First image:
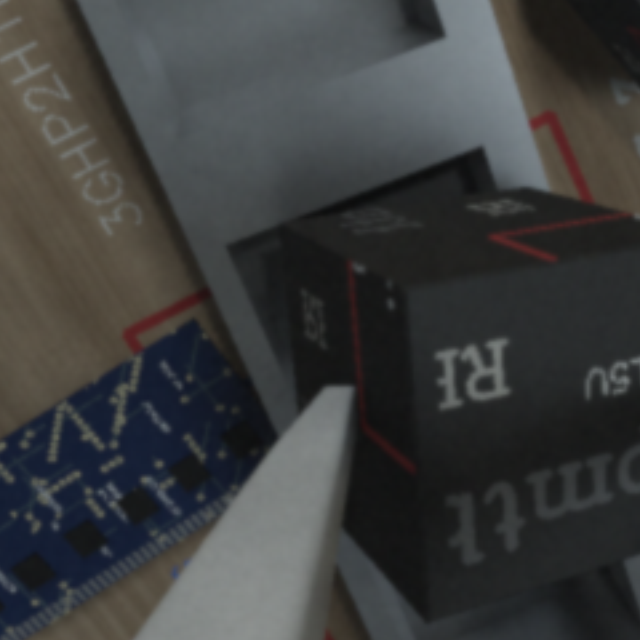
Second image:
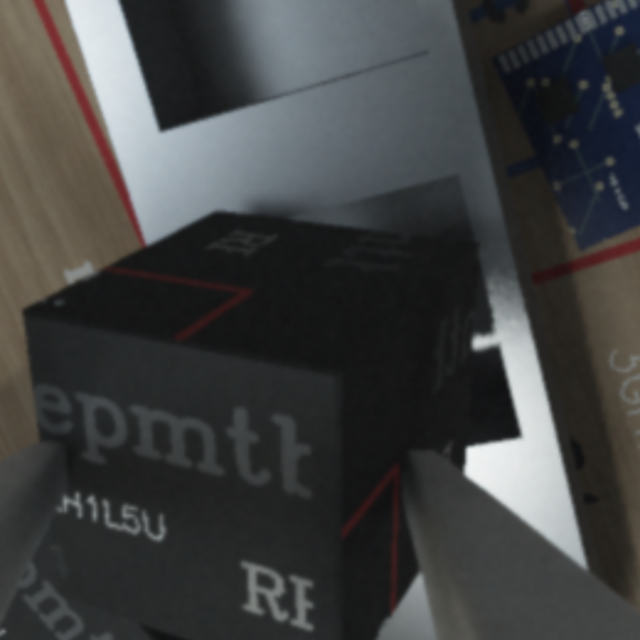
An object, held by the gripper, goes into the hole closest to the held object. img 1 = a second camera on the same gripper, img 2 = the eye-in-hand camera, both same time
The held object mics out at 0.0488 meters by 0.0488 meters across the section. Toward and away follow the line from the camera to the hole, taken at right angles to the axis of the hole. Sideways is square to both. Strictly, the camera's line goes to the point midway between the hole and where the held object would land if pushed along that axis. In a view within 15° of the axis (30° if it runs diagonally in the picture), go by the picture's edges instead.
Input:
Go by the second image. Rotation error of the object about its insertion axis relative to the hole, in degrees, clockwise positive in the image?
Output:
+17

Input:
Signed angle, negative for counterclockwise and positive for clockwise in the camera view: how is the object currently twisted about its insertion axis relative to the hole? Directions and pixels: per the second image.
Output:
17°

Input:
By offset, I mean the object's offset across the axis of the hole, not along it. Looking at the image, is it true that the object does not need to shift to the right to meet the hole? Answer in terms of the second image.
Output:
No

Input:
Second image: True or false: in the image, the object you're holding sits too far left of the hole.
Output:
True

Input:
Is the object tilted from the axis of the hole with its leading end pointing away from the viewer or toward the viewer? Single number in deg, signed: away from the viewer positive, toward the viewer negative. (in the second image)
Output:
-11

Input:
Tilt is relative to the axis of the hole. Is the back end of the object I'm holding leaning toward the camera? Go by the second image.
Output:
No.

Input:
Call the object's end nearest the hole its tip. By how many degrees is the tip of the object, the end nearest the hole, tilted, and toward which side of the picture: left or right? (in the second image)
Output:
11° to the right

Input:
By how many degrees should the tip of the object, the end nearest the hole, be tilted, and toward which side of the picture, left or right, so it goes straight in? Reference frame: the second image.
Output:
11° to the left

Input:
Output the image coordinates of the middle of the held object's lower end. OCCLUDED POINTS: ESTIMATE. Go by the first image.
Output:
[417, 332]

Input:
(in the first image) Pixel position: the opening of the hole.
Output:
[402, 313]

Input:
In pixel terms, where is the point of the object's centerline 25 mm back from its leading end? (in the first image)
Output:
[478, 369]

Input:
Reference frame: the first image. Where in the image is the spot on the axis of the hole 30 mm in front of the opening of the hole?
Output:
[430, 375]

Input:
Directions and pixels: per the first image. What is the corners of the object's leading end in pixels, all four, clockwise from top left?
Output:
[281, 224], [524, 189], [534, 424], [306, 481]

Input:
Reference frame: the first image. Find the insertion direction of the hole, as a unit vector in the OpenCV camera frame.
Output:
[-0.22, -0.32, 0.92]

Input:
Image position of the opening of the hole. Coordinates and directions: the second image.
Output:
[357, 339]

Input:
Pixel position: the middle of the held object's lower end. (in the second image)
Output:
[341, 355]

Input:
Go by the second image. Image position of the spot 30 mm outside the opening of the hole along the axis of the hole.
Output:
[327, 396]

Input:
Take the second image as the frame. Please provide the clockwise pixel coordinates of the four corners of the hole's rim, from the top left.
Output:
[193, 242], [458, 173], [524, 438], [269, 483]

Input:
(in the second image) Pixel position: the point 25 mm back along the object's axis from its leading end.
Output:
[276, 413]

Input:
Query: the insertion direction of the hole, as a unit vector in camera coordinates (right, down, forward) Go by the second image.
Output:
[0.24, -0.31, 0.92]

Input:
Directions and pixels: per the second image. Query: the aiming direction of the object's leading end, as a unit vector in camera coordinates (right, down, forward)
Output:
[0.47, -0.37, 0.80]

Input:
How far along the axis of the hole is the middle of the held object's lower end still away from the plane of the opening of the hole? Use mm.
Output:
10 mm

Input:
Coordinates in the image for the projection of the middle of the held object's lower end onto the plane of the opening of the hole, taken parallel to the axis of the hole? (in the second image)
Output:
[350, 338]

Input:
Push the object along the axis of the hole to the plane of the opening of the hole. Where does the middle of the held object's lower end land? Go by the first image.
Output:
[408, 313]

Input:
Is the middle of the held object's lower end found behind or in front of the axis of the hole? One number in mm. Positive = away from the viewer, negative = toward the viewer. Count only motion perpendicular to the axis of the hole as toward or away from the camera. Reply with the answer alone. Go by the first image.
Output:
1
